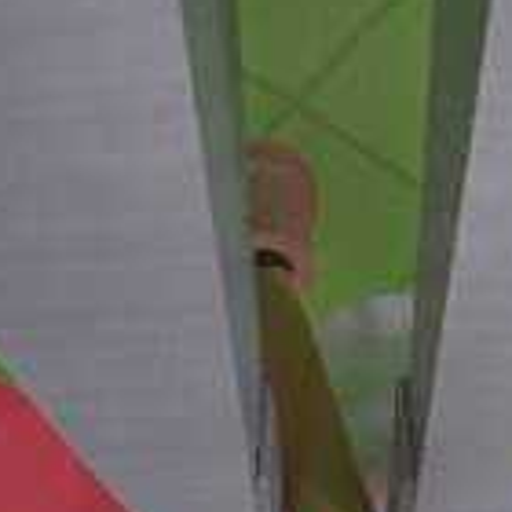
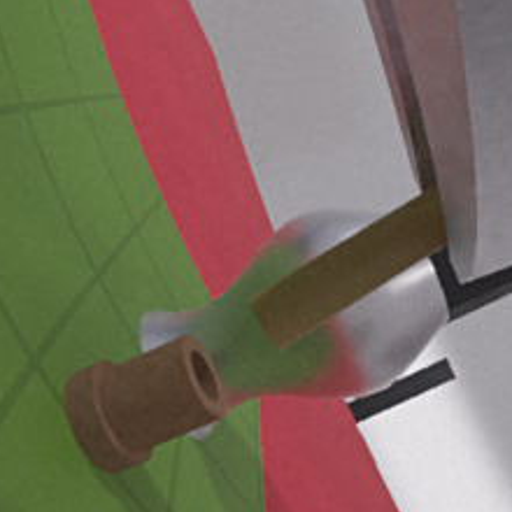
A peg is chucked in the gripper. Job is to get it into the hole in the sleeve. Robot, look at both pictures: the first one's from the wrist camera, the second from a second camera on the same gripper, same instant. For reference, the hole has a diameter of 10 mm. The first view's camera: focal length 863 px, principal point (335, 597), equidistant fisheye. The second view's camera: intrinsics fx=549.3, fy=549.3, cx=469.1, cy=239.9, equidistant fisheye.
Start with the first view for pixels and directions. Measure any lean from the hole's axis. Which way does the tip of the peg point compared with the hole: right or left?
Left
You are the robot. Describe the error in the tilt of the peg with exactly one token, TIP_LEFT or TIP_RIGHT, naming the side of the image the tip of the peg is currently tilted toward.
TIP_LEFT
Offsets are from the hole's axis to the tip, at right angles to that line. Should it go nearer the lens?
No
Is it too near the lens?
Yes
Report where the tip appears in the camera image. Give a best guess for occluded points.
(261, 293)
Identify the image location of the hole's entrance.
(263, 273)
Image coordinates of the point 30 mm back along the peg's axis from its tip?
(311, 453)
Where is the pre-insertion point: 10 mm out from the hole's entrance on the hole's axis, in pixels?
(264, 314)
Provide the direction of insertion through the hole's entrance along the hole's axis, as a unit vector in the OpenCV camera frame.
[-0.08, -0.87, 0.49]
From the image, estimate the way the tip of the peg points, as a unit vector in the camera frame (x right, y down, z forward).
[-0.25, -0.85, 0.47]
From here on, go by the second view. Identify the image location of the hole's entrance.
(204, 376)
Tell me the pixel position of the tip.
(263, 325)
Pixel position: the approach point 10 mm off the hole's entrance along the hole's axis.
(253, 355)
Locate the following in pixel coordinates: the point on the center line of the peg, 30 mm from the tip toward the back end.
(416, 229)
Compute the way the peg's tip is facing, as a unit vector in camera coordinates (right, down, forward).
[-0.80, 0.52, -0.30]
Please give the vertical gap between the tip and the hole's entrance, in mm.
15.5 mm
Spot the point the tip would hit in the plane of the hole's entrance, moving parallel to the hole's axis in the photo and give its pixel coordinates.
(182, 361)
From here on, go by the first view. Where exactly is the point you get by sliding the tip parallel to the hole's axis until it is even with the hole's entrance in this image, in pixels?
(259, 229)
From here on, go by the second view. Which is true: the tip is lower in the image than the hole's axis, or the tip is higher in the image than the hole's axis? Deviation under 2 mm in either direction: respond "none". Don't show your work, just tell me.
Higher
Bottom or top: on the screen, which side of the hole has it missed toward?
top
